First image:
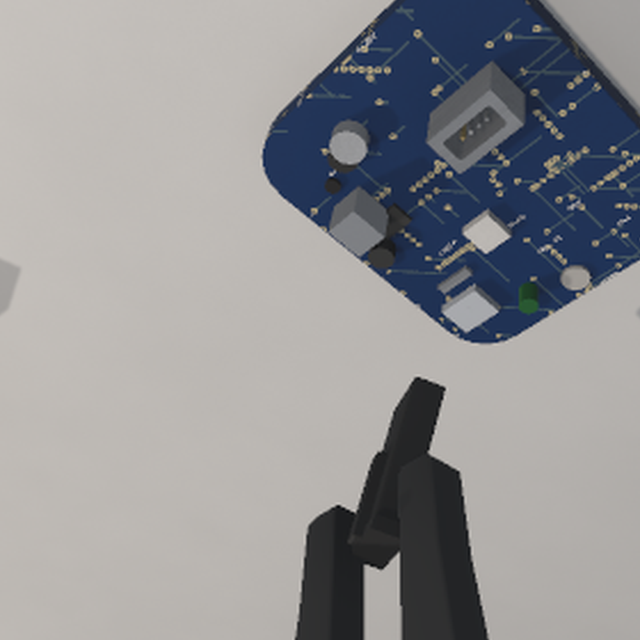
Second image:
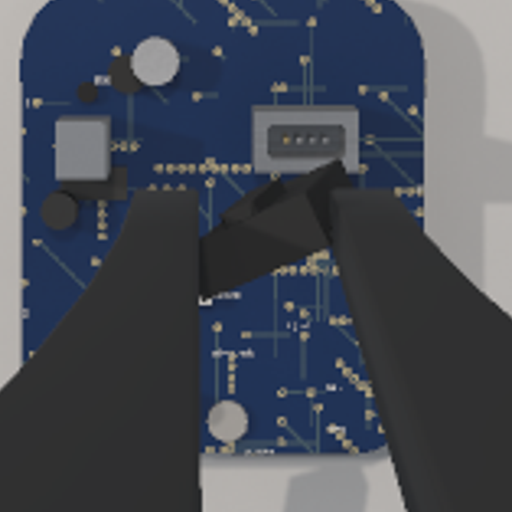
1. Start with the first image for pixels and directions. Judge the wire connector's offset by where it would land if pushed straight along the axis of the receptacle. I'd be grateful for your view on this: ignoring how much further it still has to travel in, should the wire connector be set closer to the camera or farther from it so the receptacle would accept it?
closer
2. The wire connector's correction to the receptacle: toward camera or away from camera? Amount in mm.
Toward camera, 2.1 mm.
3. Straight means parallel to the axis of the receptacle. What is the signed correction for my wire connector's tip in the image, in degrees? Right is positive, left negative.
-8°
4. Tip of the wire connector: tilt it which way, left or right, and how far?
8° to the left
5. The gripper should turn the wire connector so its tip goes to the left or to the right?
So the tip goes to the left.
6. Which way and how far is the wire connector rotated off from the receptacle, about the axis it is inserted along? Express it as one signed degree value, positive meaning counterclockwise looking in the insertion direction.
+26°
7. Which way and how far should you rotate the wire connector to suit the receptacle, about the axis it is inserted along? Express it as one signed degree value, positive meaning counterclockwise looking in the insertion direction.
-26°
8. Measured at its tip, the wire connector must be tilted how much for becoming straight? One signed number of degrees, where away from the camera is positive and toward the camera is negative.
+11°
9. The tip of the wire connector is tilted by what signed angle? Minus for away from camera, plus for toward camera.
+11°
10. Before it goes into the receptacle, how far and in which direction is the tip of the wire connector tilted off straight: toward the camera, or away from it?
11° toward the camera
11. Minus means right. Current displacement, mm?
4.7 mm
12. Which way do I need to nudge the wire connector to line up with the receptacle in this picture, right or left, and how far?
Right, 4.7 mm
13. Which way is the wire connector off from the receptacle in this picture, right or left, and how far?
Left, 4.7 mm
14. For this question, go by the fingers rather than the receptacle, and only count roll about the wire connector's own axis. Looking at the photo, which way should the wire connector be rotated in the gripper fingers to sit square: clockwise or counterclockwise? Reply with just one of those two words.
clockwise
